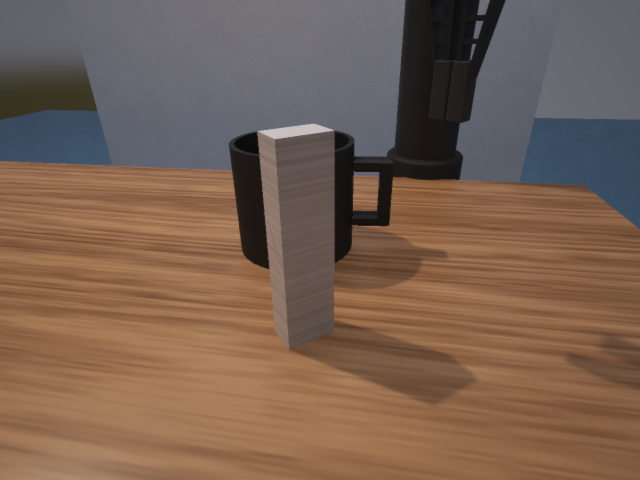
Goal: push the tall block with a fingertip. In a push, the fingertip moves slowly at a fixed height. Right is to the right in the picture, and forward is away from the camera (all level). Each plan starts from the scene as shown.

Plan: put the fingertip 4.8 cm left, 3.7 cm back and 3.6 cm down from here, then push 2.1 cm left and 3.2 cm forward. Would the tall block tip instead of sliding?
Yes

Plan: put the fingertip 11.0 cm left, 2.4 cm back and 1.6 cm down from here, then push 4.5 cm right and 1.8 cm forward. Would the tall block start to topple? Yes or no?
Yes

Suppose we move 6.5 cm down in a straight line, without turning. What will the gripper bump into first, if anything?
Nothing

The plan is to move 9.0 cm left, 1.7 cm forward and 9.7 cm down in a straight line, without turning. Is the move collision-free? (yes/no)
no
